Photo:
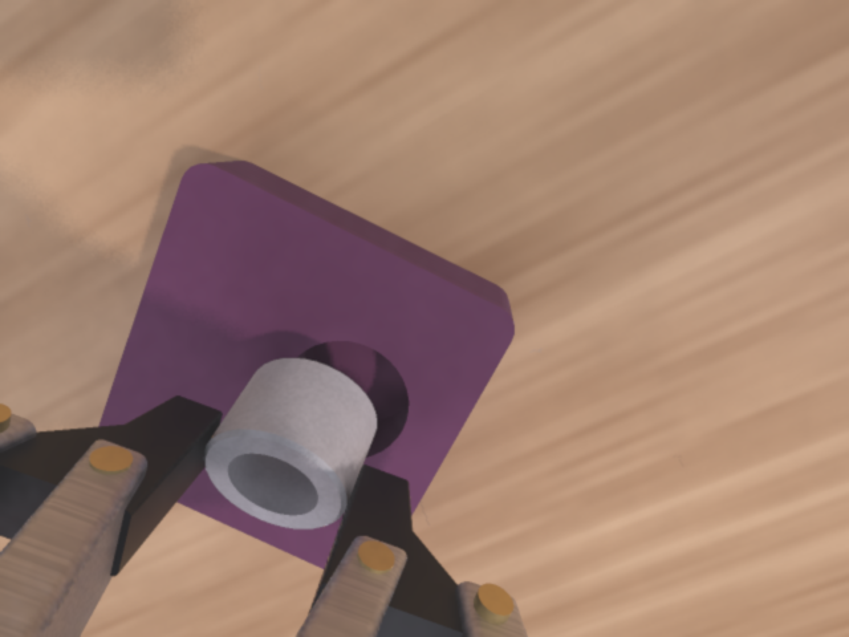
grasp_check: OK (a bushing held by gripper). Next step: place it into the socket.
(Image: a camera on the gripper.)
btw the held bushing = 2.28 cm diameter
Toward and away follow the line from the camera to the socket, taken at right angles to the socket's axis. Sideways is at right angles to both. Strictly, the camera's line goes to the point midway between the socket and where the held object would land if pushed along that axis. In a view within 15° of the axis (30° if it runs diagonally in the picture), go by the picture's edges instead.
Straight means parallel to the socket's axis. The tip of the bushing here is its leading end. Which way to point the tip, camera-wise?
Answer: Away from the camera.
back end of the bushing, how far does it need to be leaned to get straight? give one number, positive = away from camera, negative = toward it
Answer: -22°
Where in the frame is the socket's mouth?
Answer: [344, 402]
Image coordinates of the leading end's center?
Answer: [312, 409]
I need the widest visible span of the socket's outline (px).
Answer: 130
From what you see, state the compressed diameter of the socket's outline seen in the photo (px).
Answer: 116
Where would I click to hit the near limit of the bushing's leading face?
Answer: [334, 369]
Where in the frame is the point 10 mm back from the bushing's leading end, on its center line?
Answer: [288, 454]
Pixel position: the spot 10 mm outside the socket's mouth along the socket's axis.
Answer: [331, 428]
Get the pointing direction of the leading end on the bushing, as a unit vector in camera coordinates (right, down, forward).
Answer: [0.22, -0.60, 0.77]
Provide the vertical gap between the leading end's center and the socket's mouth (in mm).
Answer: 5.8
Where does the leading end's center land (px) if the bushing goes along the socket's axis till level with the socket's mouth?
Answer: [321, 394]
